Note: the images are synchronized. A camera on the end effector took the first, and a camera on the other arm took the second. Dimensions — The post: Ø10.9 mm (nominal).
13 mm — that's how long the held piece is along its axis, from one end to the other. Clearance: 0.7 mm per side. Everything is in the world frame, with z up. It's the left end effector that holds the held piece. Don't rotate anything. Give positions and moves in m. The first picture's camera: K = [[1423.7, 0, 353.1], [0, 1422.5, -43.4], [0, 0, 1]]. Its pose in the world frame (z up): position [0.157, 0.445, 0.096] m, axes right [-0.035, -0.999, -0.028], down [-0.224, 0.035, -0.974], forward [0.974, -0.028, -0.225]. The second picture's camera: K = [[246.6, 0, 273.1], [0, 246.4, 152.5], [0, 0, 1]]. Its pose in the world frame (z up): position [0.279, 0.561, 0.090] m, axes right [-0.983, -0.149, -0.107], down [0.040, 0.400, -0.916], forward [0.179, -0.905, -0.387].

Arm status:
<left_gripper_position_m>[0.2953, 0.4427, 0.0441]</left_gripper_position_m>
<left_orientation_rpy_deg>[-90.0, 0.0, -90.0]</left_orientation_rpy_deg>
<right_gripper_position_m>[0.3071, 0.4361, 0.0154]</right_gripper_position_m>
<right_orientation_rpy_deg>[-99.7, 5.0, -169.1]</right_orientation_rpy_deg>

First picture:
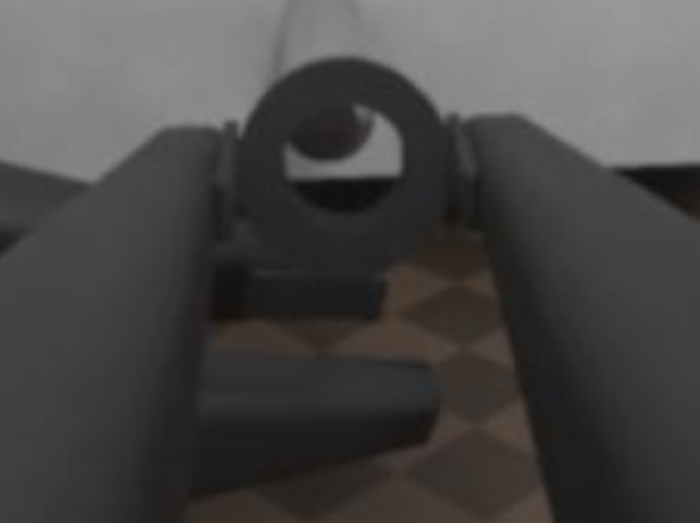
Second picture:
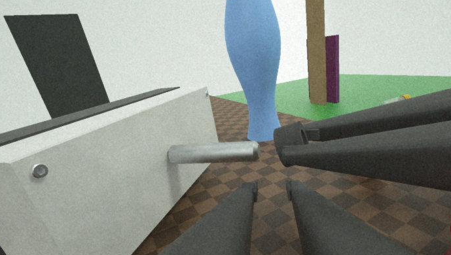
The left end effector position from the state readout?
[0.2953, 0.4427, 0.0441]
